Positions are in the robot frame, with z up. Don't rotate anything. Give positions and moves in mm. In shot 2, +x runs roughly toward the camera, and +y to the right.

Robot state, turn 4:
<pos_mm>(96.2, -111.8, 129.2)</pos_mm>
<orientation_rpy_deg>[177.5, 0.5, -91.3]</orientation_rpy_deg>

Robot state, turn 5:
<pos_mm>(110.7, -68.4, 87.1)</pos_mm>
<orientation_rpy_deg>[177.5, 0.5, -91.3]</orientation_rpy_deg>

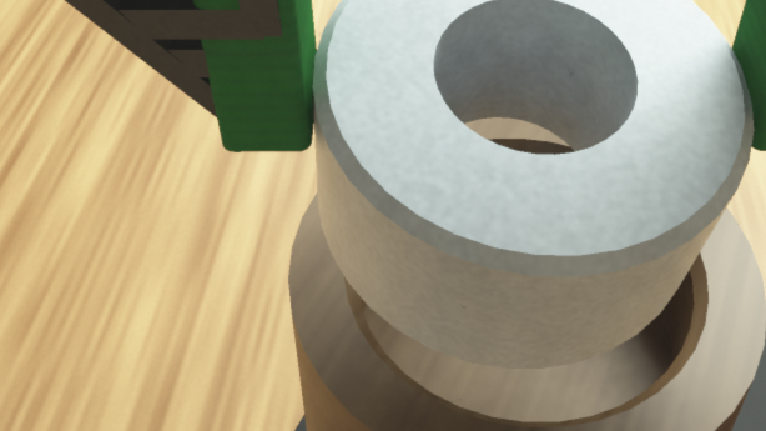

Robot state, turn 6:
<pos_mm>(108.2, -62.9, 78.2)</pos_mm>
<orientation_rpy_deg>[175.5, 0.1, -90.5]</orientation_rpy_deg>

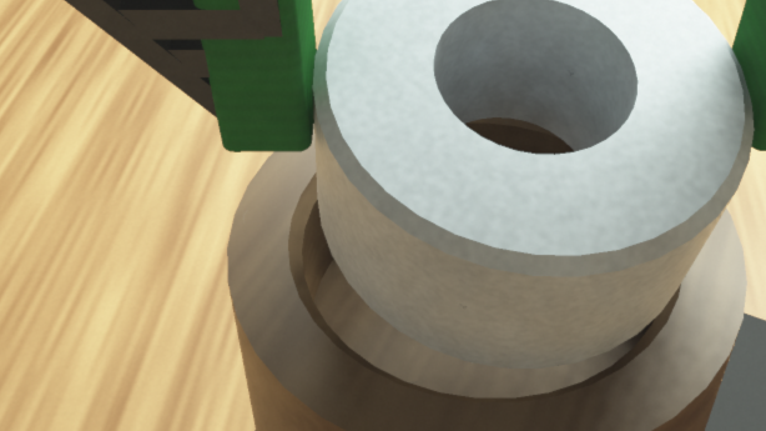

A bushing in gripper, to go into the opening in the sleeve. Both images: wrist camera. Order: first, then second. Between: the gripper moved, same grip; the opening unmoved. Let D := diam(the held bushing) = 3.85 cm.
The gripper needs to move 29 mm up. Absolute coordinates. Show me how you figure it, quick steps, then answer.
Now at (108.2, -62.9, 78.2)
Move by (0.0, 0.0, 29.0)
x: 108.2 + 0.0 = 108.2
y: -62.9 + 0.0 = -62.9
z: 78.2 + 29.0 = 107.2
=> (108.2, -62.9, 107.2)
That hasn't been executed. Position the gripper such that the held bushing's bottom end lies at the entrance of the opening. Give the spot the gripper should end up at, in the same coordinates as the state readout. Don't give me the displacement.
(108.3, -64.9, 71.9)
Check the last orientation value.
[175.5, 0.1, -90.5]
